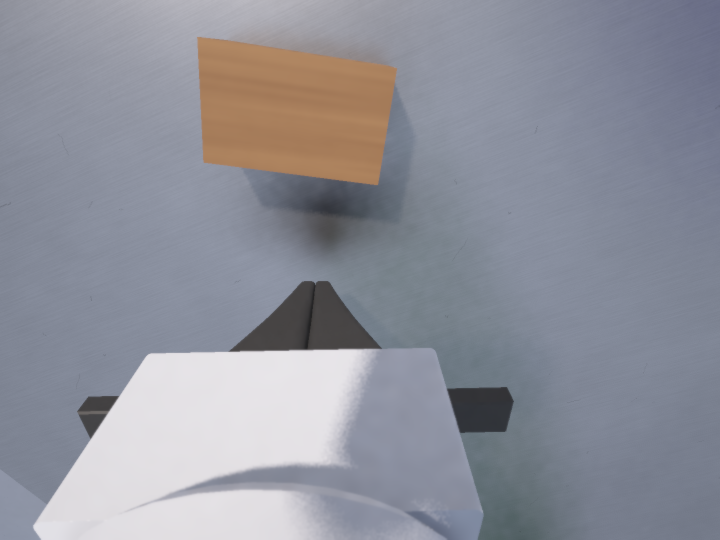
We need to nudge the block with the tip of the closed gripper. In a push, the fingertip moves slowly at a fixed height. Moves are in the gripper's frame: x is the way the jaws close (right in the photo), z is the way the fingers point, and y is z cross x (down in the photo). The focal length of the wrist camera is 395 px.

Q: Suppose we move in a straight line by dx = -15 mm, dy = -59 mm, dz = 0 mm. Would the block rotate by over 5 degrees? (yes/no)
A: yes

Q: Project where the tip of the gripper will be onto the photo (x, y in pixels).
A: [260, 143]

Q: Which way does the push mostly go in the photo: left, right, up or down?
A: up

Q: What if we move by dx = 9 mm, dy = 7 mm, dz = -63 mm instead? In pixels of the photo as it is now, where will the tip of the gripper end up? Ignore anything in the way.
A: [334, 440]

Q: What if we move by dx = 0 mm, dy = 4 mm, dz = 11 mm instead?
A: [318, 289]

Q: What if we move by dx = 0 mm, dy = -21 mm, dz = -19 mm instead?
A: [308, 273]

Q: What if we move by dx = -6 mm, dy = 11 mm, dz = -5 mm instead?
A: [302, 326]

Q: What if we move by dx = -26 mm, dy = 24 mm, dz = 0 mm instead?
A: [259, 343]

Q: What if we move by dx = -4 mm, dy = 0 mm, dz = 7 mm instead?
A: [308, 287]
